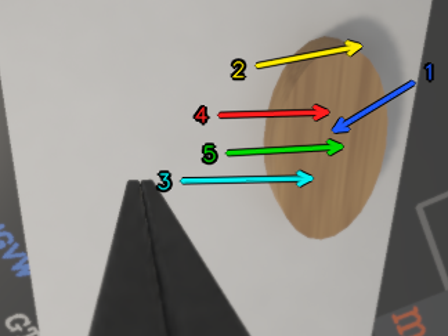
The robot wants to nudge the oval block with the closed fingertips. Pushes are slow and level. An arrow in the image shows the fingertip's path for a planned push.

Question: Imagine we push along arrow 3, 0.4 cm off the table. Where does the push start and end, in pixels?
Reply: From (182, 181) to (310, 178)

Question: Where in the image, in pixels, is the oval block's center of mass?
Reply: (322, 142)

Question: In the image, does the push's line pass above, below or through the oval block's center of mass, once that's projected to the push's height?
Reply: Below it

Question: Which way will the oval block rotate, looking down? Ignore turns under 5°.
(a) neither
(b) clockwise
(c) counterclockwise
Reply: c
